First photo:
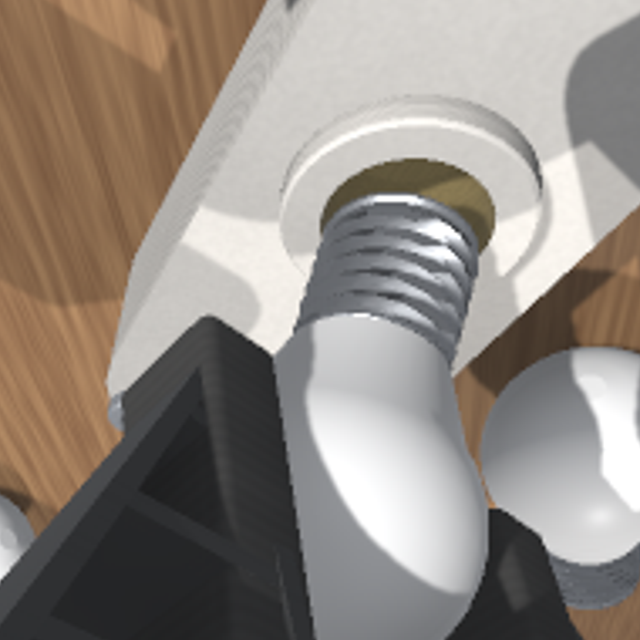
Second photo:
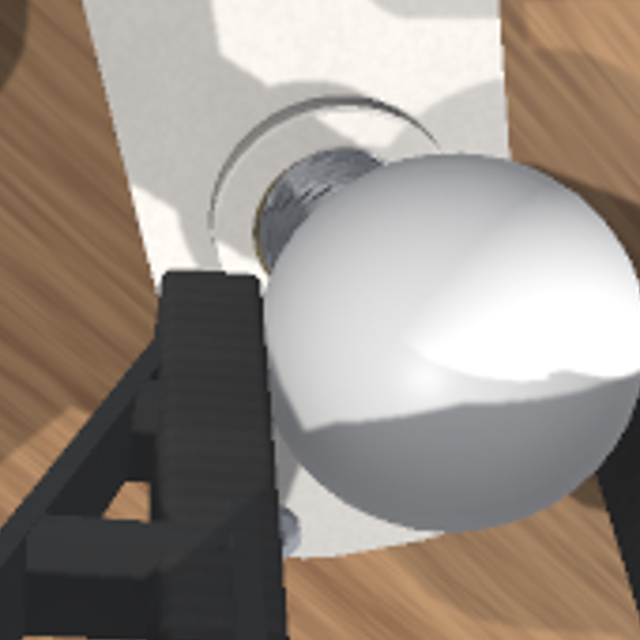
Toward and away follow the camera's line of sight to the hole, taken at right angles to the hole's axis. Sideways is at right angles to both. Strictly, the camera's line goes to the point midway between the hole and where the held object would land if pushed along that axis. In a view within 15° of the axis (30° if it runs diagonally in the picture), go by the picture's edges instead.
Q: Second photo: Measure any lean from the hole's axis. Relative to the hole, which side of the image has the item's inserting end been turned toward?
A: Left

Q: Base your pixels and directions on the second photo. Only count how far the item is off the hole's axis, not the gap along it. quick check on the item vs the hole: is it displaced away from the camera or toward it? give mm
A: toward the camera, 1 mm

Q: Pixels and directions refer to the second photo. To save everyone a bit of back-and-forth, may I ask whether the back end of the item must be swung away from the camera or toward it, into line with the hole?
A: Away
